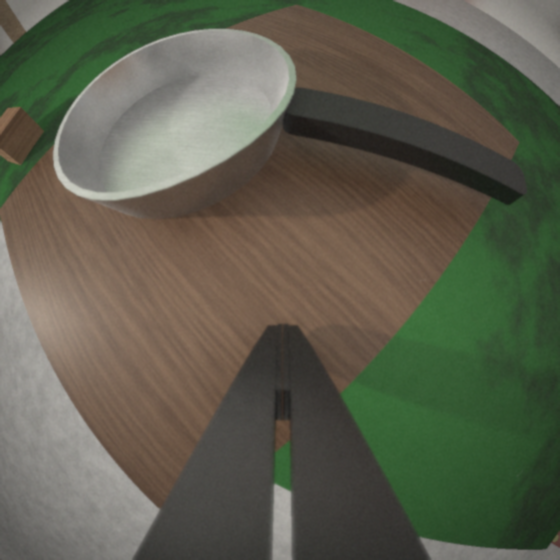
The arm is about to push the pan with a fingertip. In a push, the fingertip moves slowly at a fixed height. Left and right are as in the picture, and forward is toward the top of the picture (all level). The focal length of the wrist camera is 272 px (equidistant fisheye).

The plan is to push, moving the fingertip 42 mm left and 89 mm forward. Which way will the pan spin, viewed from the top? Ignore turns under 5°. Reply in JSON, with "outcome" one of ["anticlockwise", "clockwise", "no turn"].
{"outcome": "no turn"}

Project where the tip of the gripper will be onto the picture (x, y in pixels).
[203, 162]

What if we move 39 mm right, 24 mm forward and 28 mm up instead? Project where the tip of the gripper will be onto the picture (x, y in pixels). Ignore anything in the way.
[393, 264]

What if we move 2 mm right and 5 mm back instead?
[286, 349]

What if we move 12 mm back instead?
[282, 367]

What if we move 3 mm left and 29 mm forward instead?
[276, 271]

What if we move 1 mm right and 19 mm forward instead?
[286, 293]

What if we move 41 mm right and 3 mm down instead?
[375, 336]
